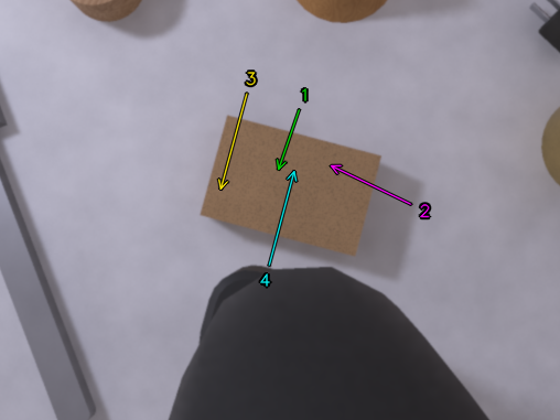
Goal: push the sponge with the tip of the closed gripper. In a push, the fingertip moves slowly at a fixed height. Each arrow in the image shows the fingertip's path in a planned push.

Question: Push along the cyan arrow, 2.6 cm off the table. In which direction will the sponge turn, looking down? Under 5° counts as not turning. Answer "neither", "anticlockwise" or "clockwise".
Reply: neither
